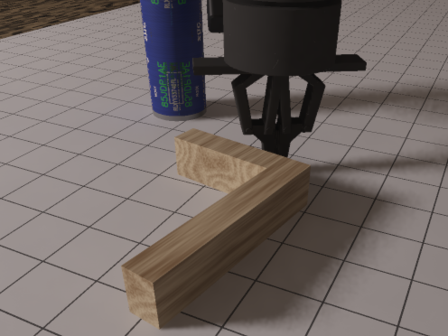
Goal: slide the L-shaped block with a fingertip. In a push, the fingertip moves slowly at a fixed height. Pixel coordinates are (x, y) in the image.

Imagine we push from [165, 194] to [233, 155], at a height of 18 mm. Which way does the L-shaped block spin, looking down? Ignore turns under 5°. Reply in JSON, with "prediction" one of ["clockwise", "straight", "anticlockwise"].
{"prediction": "clockwise"}
